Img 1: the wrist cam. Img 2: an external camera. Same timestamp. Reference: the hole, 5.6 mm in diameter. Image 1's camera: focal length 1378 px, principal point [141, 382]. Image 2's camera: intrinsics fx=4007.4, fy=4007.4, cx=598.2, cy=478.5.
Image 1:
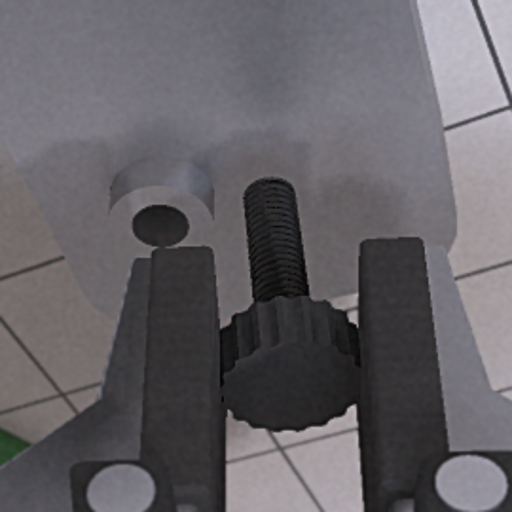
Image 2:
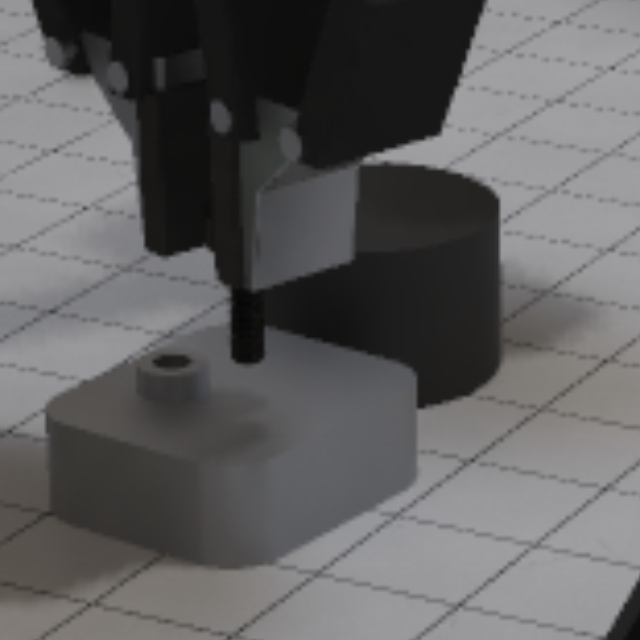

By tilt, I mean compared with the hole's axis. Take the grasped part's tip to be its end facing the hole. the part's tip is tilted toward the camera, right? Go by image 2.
no
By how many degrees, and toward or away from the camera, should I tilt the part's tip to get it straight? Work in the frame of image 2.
4 degrees, toward the camera.
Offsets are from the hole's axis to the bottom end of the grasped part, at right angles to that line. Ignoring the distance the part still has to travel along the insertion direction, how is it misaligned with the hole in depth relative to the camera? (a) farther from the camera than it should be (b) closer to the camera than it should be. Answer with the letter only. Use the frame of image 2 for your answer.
b
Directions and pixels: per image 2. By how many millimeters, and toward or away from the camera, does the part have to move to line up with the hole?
5 mm away from the camera.
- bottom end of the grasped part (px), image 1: [269, 195]
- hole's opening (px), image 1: [160, 226]
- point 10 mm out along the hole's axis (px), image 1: [156, 300]
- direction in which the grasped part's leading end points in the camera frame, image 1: [-0.02, -0.78, 0.63]
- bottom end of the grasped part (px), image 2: [247, 357]
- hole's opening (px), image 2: [172, 361]
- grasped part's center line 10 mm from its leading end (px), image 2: [246, 293]
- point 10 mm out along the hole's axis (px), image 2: [169, 296]
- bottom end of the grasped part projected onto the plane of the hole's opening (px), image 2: [248, 373]
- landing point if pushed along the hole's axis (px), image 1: [268, 178]
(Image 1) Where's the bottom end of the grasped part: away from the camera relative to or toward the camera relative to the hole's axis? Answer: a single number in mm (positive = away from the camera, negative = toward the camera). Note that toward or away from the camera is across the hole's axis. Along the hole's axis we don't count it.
-6
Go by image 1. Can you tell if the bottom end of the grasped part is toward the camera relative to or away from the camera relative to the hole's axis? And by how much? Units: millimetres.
toward, 6 mm
